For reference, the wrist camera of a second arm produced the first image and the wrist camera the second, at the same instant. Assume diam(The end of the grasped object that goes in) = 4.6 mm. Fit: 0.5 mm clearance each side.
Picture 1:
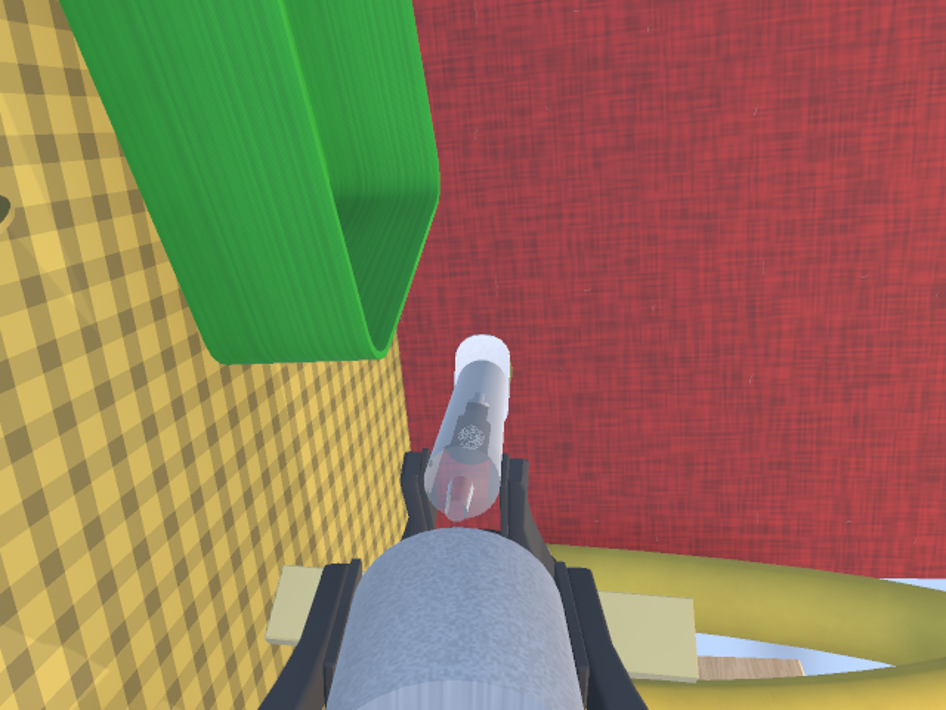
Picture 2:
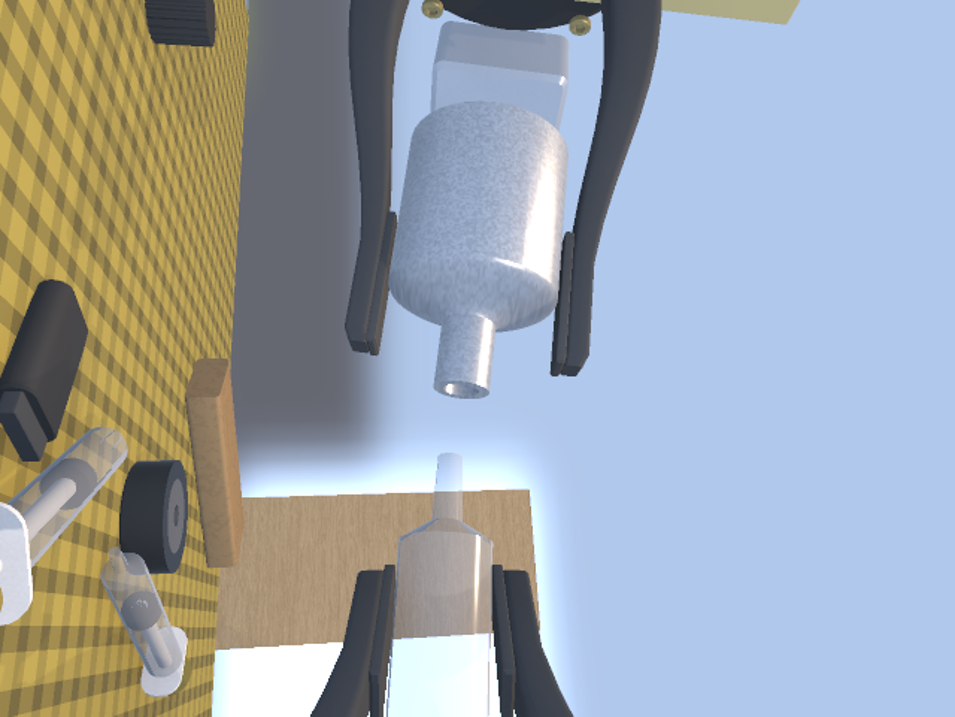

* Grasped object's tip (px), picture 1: (456, 511)
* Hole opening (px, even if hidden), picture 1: (458, 555)
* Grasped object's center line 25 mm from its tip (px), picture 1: (466, 460)
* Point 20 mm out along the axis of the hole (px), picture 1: (459, 495)
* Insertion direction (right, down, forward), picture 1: [0.00, 0.27, -0.96]
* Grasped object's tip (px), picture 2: (450, 456)
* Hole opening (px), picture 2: (461, 390)
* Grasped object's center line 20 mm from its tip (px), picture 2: (443, 589)
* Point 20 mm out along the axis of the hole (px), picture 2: (446, 517)
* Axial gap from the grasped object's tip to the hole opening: 10 mm
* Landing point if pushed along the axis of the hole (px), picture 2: (457, 393)
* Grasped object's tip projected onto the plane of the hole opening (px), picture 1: (455, 543)
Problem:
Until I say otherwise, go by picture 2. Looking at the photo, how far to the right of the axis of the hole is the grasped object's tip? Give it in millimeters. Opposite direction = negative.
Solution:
-1
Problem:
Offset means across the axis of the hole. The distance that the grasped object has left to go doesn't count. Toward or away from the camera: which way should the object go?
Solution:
Toward the camera
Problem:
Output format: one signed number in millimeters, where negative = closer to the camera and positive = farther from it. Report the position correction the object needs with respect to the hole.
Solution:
-2
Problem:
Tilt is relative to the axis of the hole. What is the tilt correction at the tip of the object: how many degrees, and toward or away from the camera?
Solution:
5° toward the camera
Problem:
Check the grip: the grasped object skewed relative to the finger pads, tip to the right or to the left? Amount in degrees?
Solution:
Right, 2°
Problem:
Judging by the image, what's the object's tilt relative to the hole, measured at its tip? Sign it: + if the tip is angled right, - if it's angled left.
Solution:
-4°
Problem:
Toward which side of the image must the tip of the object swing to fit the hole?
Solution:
Right
